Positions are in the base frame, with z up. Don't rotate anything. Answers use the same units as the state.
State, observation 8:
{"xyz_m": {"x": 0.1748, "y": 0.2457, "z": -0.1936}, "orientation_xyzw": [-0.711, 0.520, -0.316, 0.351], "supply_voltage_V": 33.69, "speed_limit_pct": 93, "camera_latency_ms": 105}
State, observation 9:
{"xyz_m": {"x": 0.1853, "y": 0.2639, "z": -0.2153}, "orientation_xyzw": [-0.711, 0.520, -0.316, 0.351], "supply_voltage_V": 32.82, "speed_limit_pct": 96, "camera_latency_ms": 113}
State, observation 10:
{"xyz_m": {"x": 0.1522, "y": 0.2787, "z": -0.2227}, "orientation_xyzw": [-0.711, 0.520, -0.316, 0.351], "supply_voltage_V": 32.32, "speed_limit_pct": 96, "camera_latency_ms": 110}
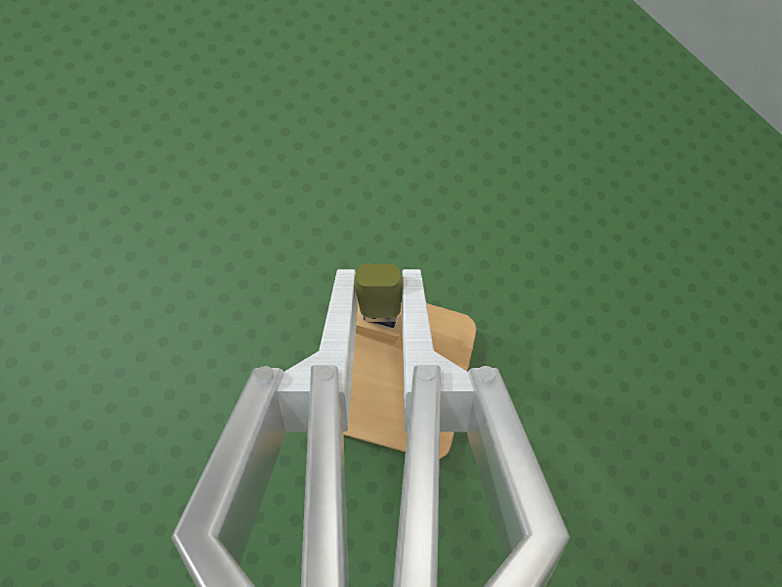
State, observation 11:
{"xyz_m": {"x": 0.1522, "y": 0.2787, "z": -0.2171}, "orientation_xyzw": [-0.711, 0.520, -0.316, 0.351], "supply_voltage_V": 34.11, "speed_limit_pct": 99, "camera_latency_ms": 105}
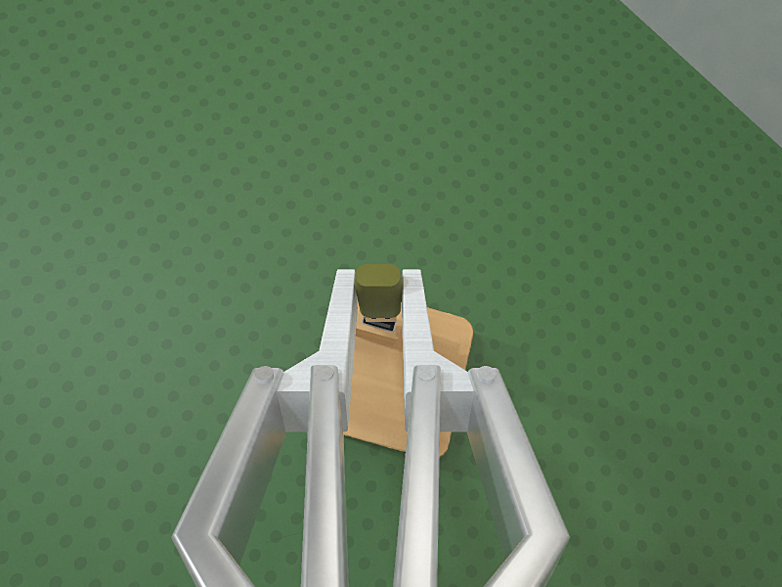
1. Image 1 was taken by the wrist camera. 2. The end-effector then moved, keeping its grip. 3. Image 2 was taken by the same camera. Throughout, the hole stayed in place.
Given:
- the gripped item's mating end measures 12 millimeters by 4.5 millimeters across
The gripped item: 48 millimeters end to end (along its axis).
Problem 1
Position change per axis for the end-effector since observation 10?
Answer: {"x": 0.0000, "y": 0.0000, "z": 0.0056}
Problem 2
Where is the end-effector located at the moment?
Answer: {"x": 0.1522, "y": 0.2787, "z": -0.2171}
